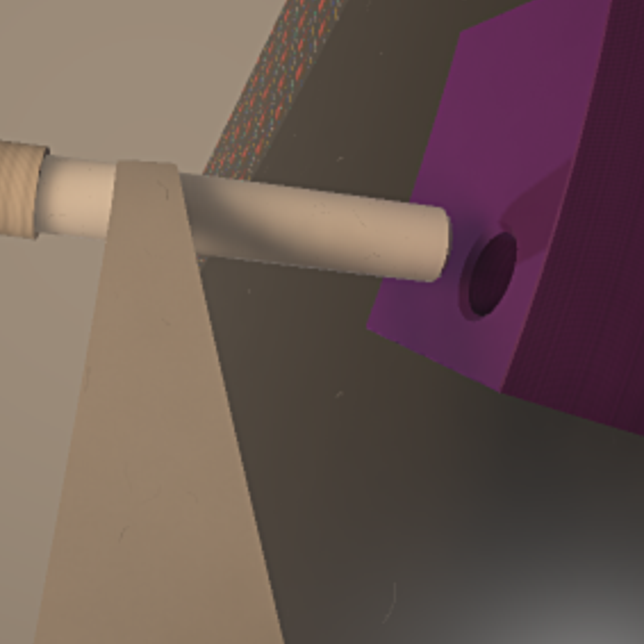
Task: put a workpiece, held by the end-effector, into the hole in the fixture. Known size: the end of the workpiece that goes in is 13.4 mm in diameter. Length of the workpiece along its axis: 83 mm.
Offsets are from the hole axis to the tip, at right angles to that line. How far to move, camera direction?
4 mm toward the camera.

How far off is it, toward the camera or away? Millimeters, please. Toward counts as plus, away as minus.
-4 mm

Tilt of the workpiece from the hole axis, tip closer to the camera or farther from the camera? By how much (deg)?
3° closer

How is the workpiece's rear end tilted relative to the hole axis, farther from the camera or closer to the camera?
farther

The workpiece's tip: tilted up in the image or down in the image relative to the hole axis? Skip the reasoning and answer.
up

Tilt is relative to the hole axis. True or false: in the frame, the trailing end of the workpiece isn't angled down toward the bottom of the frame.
False
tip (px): [438, 245]
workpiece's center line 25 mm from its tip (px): [305, 228]
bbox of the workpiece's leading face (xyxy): [426, 211, 452, 278]
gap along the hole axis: 9 mm
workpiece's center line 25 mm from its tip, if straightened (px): [315, 197]
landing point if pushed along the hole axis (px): [480, 261]
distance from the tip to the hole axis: 4 mm
